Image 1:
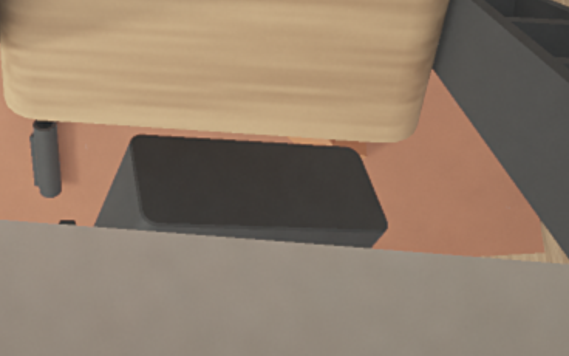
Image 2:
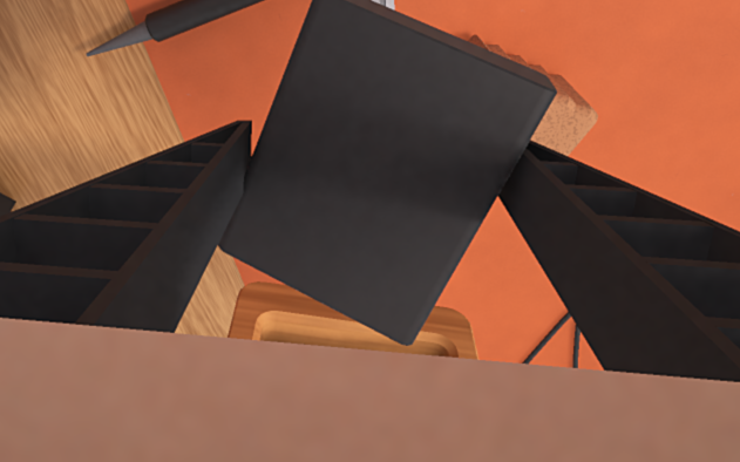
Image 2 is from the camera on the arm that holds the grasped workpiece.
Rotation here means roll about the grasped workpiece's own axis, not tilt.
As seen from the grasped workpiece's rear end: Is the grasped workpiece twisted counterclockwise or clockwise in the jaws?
clockwise
